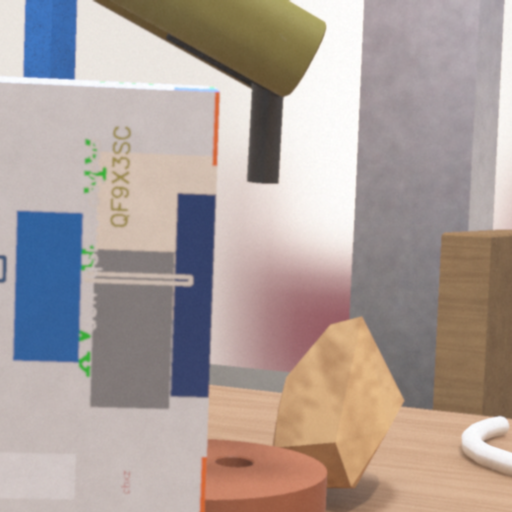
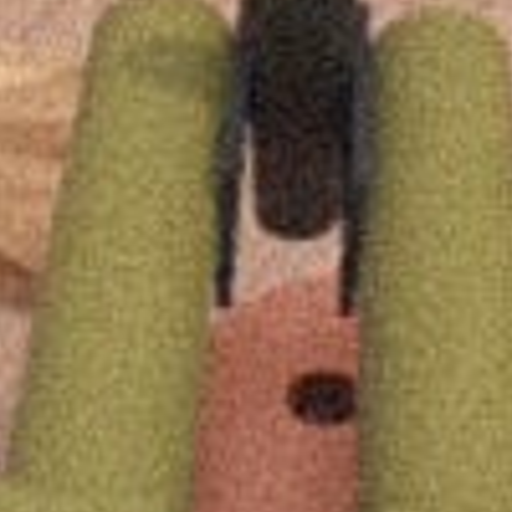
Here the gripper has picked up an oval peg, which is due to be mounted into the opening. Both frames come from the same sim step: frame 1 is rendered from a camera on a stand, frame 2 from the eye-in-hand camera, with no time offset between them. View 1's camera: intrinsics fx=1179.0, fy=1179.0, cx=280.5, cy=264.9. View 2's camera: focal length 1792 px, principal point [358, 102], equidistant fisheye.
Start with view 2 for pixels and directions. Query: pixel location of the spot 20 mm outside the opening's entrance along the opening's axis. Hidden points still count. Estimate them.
[314, 353]
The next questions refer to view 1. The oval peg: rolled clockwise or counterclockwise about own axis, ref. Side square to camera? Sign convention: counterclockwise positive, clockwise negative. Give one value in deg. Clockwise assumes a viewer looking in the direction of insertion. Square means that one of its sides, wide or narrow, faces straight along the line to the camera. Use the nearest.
11
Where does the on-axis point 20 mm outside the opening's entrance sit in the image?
[237, 364]
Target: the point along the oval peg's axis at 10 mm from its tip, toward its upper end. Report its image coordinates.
[265, 133]
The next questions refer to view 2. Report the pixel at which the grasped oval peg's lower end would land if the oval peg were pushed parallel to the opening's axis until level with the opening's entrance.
[324, 371]
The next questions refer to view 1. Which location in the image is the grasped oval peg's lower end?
[262, 182]
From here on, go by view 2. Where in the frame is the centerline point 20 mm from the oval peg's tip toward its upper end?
[297, 133]
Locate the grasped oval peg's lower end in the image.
[296, 212]
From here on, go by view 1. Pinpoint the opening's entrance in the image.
[234, 461]
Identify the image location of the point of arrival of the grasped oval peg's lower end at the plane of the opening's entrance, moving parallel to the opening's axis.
[251, 461]
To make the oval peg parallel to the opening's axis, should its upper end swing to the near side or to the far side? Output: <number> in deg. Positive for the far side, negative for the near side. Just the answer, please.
4
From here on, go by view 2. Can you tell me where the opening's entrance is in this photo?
[323, 397]
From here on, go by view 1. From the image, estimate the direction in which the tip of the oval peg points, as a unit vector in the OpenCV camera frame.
[-0.06, 0.99, 0.13]
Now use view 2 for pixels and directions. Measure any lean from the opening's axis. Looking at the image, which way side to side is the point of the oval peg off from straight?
Left
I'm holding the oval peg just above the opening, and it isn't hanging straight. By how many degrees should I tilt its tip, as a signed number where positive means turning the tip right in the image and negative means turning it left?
4°
